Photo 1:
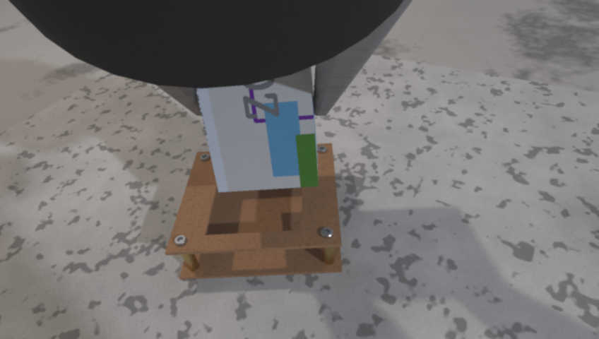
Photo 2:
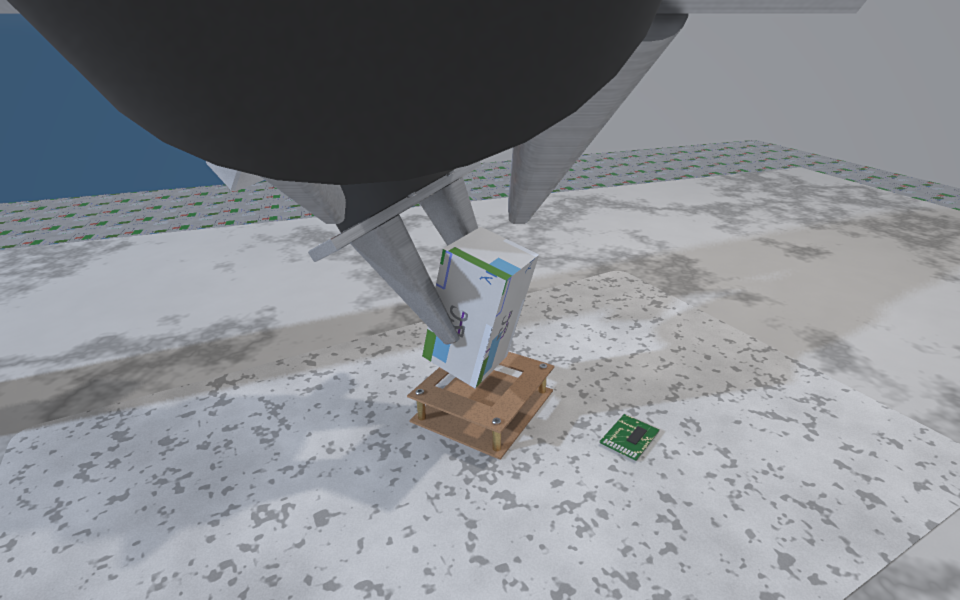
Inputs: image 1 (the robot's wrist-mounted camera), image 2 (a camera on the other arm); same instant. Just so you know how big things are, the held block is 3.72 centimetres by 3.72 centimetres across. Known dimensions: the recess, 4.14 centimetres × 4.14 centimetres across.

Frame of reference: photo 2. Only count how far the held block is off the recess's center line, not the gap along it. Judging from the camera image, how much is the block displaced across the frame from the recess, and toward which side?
8.3 mm toward the left

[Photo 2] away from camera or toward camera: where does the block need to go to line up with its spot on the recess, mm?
away from camera, 7.0 mm

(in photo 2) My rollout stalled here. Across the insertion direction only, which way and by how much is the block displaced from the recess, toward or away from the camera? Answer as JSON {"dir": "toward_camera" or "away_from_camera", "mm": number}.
{"dir": "toward_camera", "mm": 7.0}

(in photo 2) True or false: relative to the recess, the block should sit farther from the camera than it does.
True

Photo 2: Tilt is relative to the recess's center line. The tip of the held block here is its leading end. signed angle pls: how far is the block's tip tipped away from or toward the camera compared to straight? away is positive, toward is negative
+8°

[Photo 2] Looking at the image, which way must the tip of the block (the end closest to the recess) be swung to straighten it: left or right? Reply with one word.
right

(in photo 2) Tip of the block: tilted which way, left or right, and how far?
12° to the left

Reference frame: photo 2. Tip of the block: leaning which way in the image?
Left
